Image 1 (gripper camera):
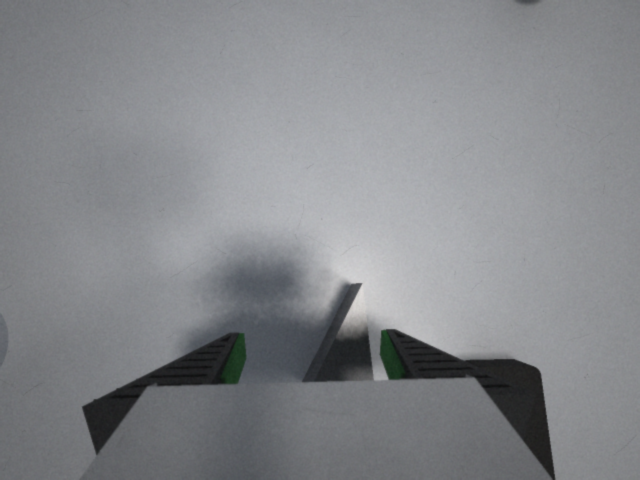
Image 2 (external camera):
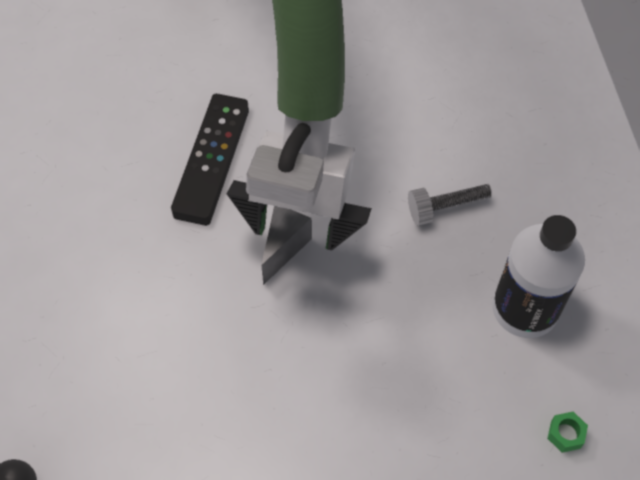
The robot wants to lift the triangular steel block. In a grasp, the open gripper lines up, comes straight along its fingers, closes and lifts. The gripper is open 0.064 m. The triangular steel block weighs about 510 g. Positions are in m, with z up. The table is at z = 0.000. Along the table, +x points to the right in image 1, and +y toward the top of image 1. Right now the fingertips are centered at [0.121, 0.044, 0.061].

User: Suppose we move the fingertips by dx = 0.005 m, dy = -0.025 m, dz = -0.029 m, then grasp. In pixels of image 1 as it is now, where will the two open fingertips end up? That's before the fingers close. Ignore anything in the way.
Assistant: [265, 379] and [377, 376]

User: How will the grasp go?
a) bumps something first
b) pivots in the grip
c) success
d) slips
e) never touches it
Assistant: c

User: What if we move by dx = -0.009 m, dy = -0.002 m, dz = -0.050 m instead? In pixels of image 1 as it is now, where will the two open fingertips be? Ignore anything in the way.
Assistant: [249, 332] and [347, 329]
